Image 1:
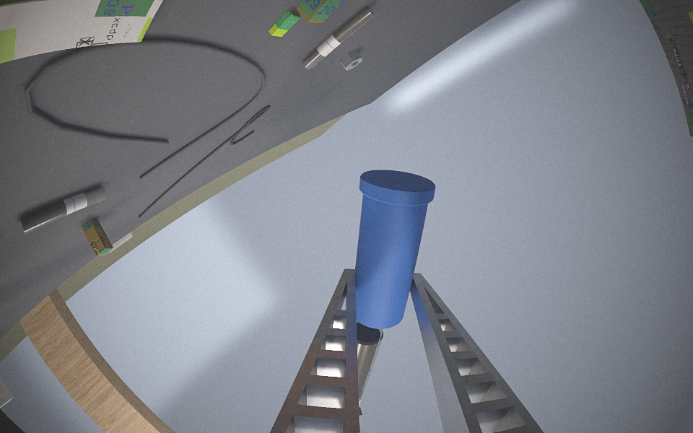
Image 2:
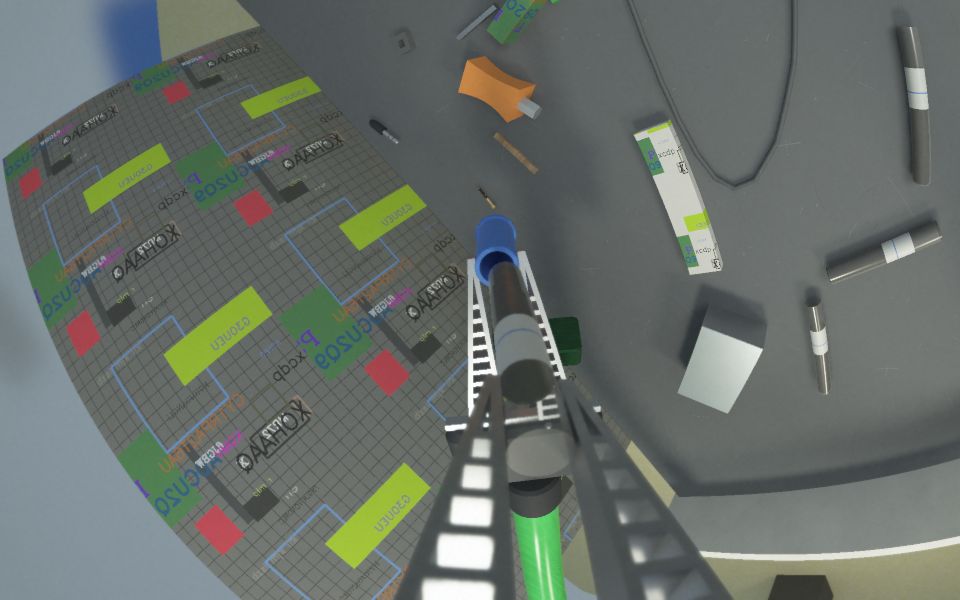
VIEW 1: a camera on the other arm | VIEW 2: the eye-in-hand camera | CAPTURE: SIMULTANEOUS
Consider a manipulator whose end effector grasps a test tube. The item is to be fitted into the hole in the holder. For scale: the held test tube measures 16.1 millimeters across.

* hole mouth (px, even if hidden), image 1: (377,311)
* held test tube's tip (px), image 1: (365,330)
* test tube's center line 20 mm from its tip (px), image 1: (358,356)
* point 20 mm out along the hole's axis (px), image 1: (371,342)
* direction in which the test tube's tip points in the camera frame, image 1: [0.13, -0.90, -0.42]
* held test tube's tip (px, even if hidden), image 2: (505,277)
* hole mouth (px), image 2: (497,267)
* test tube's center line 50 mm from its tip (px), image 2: (515,326)
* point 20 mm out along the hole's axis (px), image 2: (497,284)
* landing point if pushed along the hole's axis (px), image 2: (504,268)
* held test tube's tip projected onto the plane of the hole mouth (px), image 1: (368,312)

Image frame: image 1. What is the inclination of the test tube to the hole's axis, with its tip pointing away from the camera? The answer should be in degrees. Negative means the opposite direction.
-2

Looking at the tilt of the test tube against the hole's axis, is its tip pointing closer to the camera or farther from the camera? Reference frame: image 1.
closer

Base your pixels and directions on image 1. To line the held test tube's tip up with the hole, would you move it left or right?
right

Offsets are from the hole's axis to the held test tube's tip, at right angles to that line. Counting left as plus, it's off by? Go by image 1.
3 mm

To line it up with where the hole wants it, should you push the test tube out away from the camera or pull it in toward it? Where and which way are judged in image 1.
Push out

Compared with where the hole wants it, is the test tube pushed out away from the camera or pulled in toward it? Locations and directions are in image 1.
Pulled in
